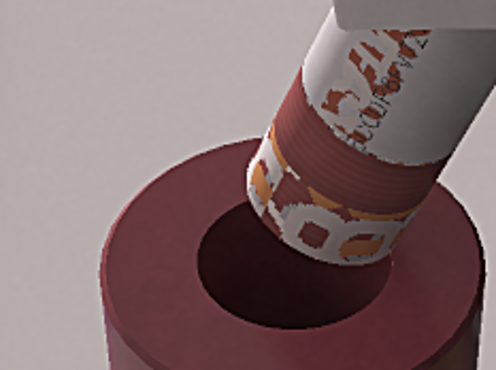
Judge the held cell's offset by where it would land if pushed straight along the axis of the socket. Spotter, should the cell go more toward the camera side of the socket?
Yes

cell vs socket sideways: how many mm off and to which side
1.8 mm, right

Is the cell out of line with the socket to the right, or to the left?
right

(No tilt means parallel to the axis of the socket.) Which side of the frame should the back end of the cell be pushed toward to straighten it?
Left
